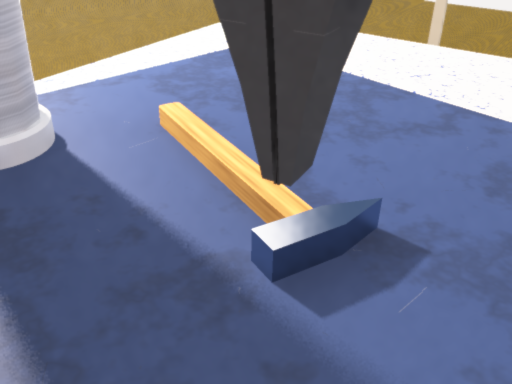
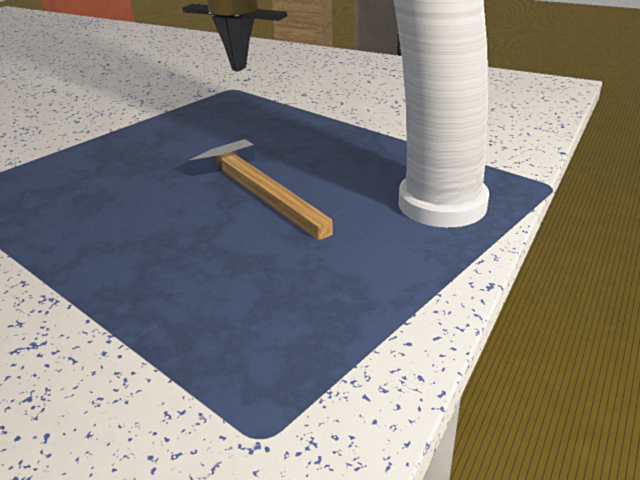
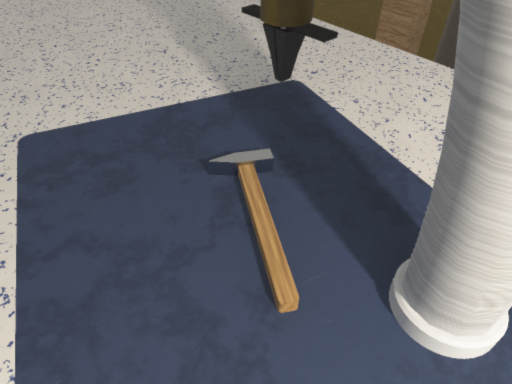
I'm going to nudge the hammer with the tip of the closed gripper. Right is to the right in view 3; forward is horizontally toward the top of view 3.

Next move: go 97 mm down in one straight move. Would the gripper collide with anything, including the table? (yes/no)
yes
